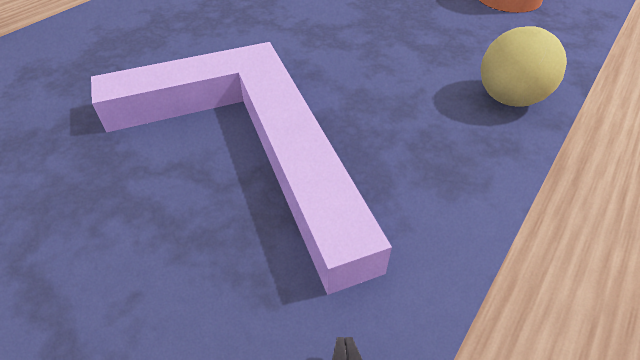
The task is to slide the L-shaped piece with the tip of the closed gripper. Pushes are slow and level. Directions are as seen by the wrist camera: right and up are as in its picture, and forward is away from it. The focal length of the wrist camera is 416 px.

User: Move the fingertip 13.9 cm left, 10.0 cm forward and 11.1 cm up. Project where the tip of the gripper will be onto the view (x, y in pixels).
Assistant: (94, 87)

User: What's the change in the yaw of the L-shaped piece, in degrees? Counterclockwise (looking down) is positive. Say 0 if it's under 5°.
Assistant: -14

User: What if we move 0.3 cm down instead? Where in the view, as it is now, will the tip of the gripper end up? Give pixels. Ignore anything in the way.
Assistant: (344, 358)

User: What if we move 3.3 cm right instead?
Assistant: (440, 349)

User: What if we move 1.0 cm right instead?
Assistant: (373, 349)
